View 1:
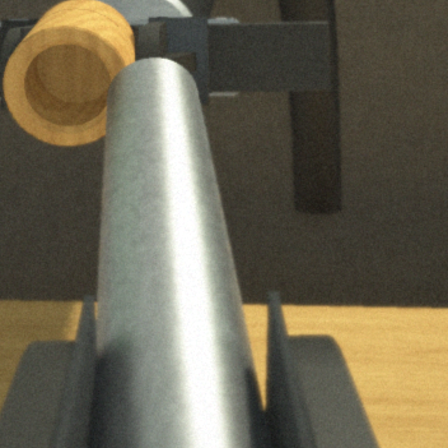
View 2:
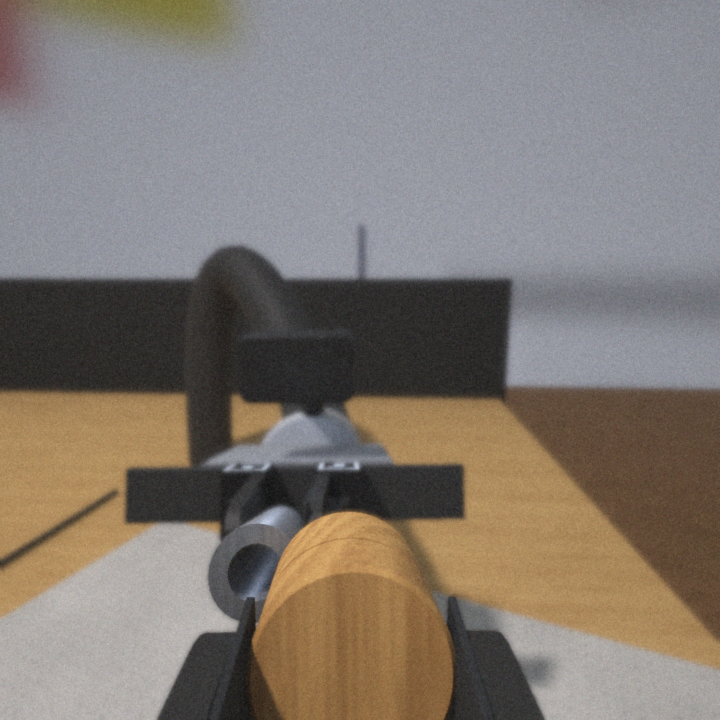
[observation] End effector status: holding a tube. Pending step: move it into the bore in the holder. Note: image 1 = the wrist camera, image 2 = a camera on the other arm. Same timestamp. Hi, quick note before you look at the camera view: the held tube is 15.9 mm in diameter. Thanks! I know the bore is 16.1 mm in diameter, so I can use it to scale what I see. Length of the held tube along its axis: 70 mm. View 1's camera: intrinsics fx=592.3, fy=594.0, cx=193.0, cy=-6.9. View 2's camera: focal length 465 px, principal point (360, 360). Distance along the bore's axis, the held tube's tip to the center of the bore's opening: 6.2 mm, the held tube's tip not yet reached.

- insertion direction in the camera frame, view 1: [-0.05, -0.20, 0.98]
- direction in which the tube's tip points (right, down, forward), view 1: [-0.11, -0.39, 0.92]
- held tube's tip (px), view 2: (254, 572)
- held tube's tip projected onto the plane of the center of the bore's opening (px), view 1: (153, 85)
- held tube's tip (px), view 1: (152, 97)
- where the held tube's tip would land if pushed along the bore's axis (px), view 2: (248, 587)
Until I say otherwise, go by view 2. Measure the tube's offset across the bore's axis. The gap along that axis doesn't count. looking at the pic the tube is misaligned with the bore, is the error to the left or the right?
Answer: to the left
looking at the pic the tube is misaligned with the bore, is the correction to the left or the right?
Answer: to the right
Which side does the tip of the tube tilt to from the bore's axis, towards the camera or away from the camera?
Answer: towards
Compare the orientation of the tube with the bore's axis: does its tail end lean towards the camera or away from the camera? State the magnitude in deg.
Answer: 11.7° away
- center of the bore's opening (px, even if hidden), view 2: (347, 585)
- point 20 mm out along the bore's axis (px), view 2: (345, 544)
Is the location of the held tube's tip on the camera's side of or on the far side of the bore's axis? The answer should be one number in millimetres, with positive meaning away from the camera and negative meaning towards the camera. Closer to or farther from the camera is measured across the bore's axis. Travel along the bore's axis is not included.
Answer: 3.1
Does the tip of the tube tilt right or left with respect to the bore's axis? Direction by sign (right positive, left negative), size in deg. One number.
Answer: 1.0
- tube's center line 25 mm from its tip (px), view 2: (267, 552)
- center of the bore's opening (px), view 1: (67, 87)
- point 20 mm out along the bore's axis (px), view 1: (45, 135)
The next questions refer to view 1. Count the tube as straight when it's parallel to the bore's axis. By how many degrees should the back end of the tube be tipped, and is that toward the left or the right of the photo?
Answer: 6.1°, toward the left.
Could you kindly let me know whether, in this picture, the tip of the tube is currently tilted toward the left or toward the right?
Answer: The tip is tilted toward the left.
